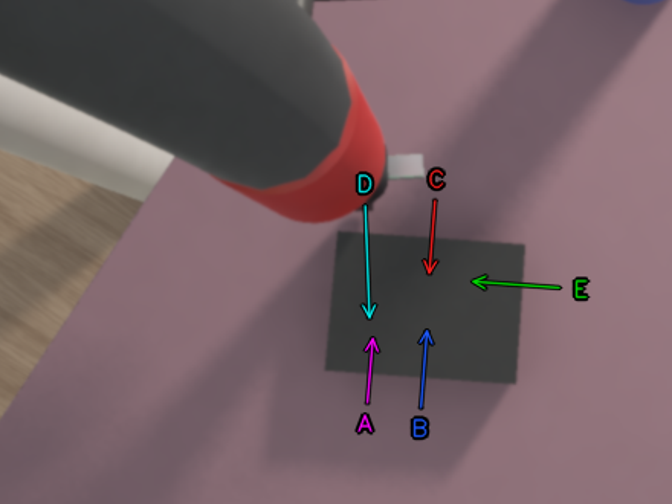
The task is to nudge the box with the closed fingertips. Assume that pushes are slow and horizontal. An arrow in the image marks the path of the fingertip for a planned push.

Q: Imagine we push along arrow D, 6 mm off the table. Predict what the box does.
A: It slides, and turns counterclockwise by about 35° (seen from above).

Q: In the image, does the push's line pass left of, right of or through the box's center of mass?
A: Left of it

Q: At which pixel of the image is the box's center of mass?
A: (427, 307)

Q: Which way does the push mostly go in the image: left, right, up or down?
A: down

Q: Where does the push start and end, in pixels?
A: From (365, 205) to (369, 317)
